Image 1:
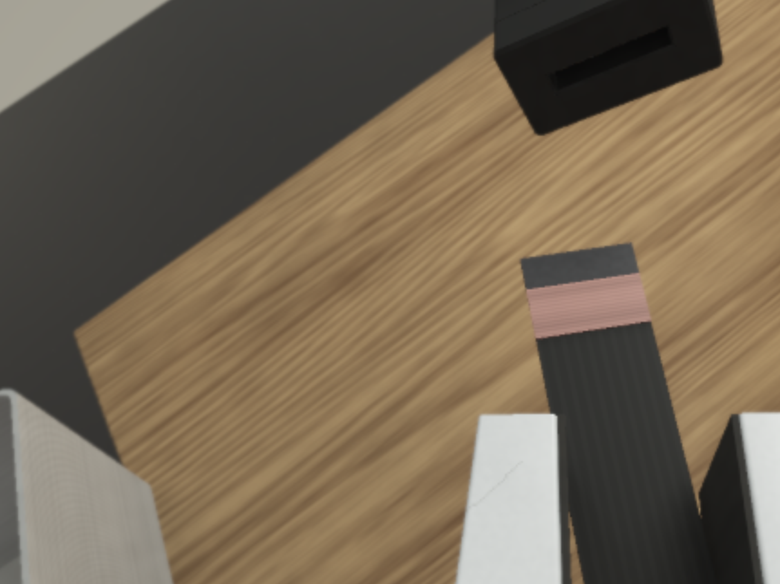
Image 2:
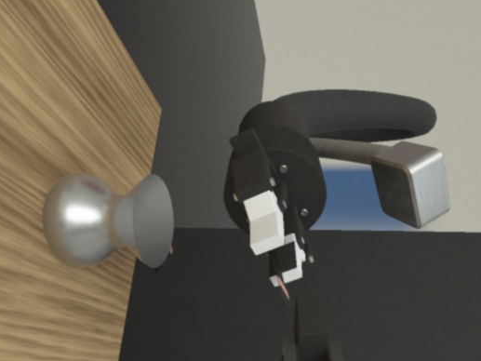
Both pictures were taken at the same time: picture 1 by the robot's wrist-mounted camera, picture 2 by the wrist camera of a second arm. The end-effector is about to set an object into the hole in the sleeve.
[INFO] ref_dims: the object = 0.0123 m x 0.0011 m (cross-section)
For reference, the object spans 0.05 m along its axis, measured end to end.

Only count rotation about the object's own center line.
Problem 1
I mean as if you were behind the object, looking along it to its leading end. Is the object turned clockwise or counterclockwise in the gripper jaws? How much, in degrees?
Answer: counterclockwise, 2°
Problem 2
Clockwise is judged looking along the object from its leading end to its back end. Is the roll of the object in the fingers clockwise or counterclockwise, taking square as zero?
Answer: clockwise
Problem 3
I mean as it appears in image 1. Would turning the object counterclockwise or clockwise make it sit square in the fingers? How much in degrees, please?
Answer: clockwise, 2°
